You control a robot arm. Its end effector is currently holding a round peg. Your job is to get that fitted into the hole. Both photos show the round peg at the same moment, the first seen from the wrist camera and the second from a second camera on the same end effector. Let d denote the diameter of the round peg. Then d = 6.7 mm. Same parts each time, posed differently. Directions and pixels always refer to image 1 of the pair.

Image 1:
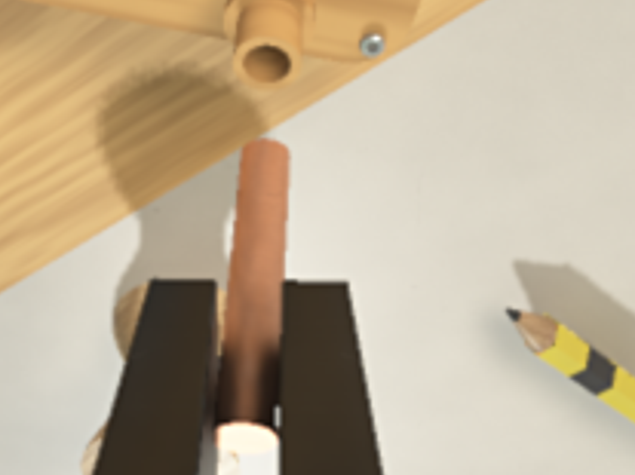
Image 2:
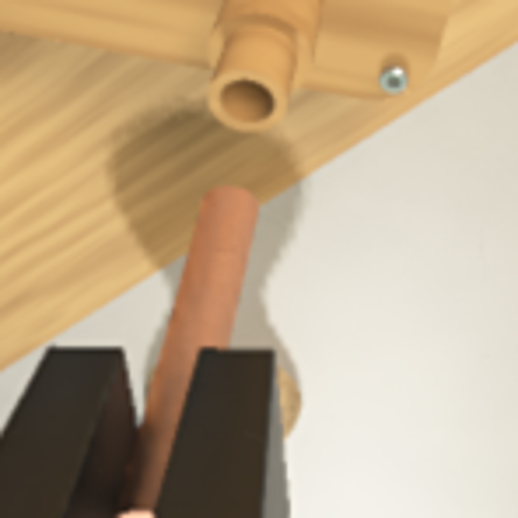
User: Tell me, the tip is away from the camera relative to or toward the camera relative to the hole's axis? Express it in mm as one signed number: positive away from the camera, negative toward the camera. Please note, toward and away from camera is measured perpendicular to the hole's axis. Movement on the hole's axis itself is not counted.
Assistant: 4
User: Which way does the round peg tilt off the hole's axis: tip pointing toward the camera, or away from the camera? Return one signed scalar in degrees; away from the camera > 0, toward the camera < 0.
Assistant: -7
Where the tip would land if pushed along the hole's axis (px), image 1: [269, 84]

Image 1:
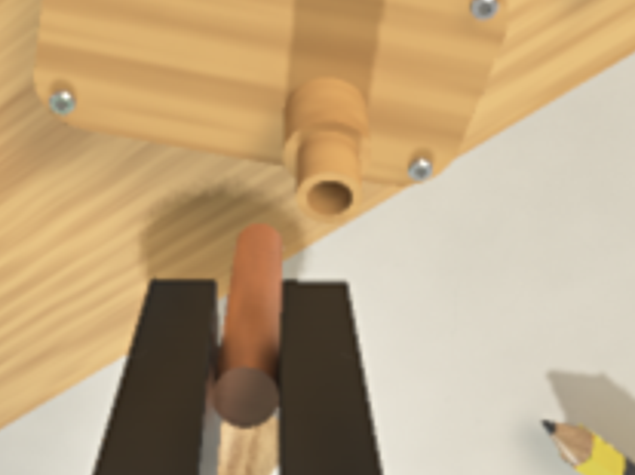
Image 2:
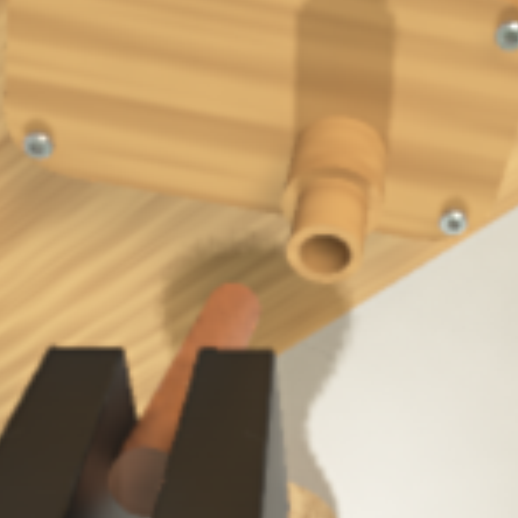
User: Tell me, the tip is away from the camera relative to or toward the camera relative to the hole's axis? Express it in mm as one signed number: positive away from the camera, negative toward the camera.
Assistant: 0
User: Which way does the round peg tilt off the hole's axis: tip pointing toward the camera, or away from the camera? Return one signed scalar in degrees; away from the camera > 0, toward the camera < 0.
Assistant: 22
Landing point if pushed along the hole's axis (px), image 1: [261, 196]

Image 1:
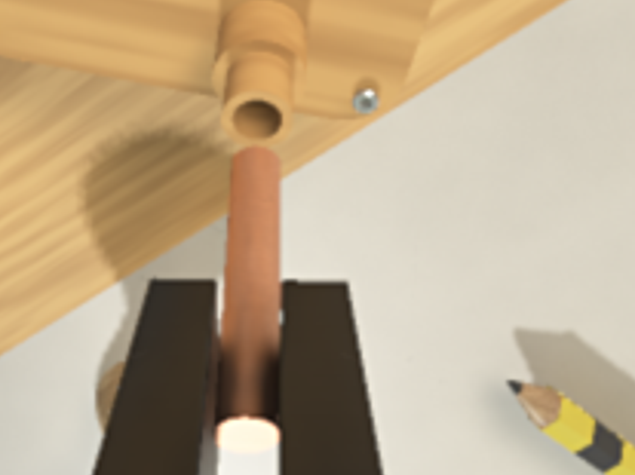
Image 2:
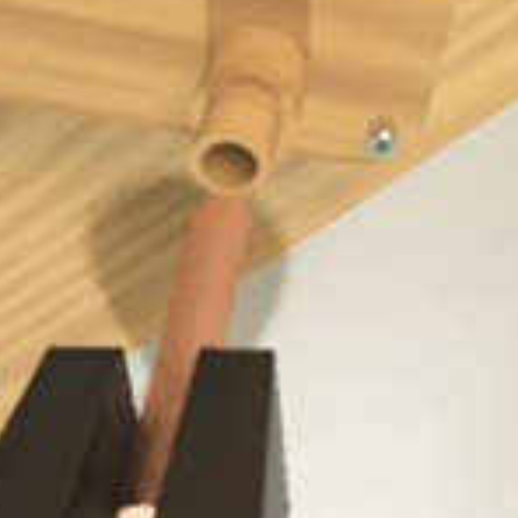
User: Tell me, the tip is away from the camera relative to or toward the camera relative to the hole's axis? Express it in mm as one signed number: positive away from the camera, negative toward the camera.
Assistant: 2
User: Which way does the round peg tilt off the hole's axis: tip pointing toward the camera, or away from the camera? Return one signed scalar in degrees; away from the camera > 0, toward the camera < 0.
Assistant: -7
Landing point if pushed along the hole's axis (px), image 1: [257, 133]
